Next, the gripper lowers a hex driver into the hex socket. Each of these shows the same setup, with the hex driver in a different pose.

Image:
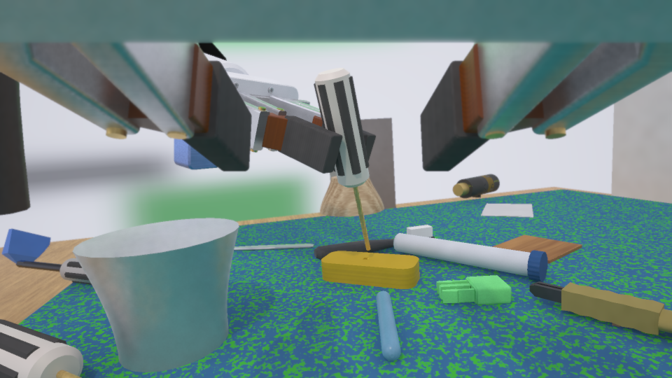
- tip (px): (368, 249)
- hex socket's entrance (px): (365, 258)
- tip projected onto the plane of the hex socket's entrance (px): (369, 258)
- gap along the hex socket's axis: 6.8 mm

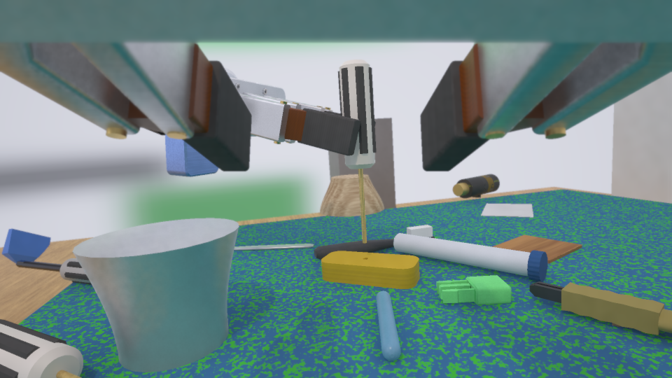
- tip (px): (364, 242)
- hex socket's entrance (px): (365, 258)
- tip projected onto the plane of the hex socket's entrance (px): (365, 258)
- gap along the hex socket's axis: 11.5 mm

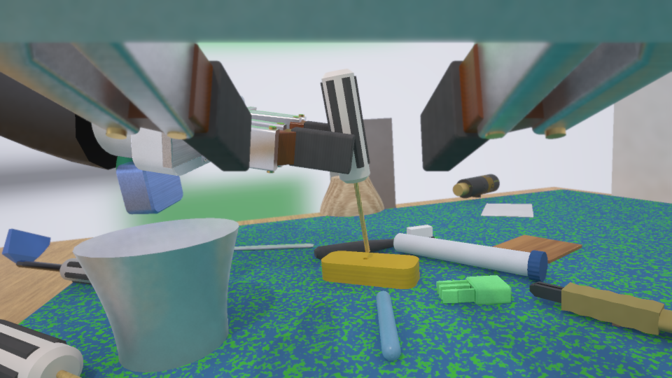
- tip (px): (367, 251)
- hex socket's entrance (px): (365, 258)
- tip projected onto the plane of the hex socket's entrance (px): (368, 258)
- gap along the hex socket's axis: 5.1 mm

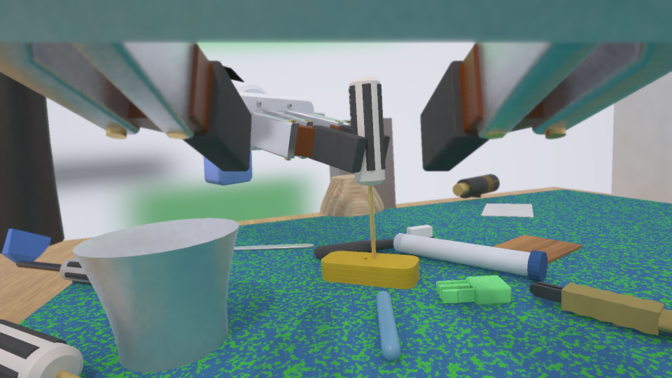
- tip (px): (374, 258)
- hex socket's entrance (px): (365, 258)
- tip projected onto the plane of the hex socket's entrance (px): (374, 258)
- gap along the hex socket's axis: 0.1 mm

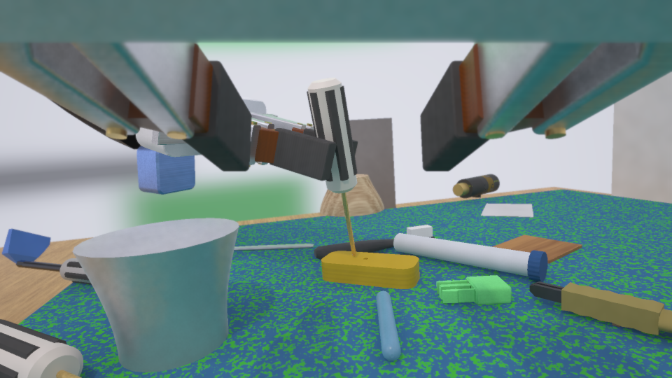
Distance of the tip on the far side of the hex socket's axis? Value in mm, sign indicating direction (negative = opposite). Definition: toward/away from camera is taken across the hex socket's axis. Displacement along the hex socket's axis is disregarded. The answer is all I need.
3.6
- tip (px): (354, 255)
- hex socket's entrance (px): (365, 258)
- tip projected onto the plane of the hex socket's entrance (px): (354, 257)
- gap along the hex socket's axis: 1.5 mm

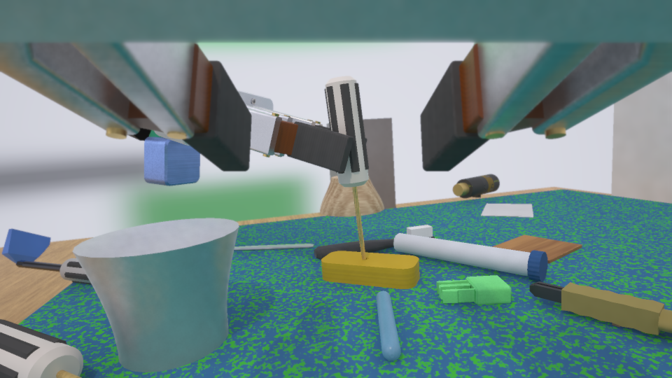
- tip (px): (364, 259)
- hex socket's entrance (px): (365, 258)
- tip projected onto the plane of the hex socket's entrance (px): (364, 260)
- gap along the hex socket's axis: 0.8 mm

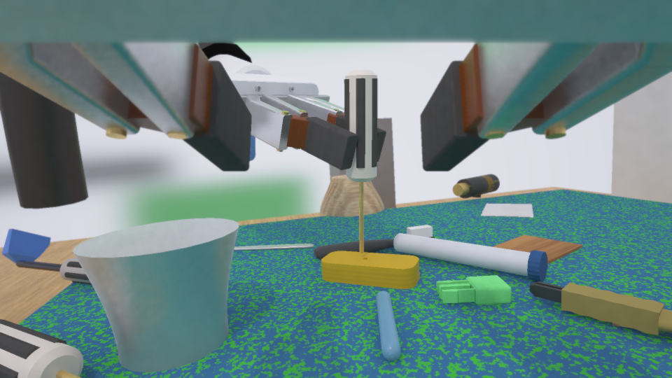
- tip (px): (361, 252)
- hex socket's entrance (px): (365, 258)
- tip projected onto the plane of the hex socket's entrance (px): (361, 258)
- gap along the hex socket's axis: 4.0 mm

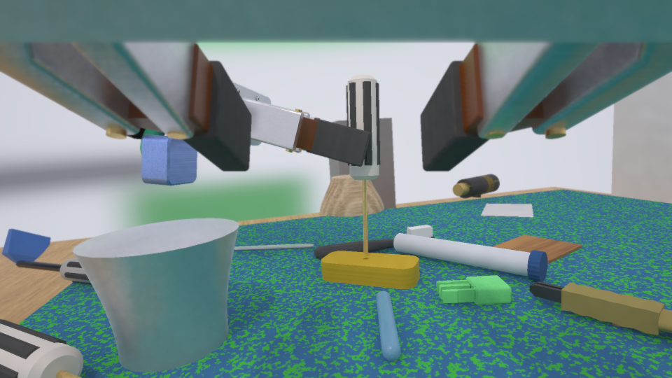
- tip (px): (365, 253)
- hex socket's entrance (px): (365, 258)
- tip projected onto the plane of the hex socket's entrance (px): (366, 257)
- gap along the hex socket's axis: 2.9 mm
